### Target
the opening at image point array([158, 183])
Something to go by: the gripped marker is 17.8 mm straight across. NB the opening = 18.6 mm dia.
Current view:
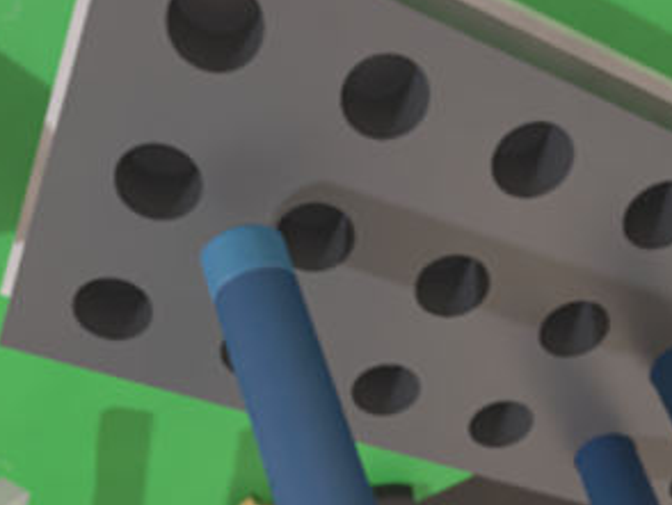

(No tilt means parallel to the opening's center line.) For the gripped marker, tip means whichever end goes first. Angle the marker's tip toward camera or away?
away
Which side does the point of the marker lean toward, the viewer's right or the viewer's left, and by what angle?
The viewer's left, 18.0°
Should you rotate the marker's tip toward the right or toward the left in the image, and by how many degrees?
Toward the right, 18.0°
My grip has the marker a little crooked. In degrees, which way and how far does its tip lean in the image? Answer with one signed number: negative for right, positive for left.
18.0°
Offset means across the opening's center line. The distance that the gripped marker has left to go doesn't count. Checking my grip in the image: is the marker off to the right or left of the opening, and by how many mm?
Right, 18.0 mm
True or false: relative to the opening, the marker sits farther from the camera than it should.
True
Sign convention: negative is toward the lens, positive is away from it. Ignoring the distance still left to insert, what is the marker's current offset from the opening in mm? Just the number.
4.6
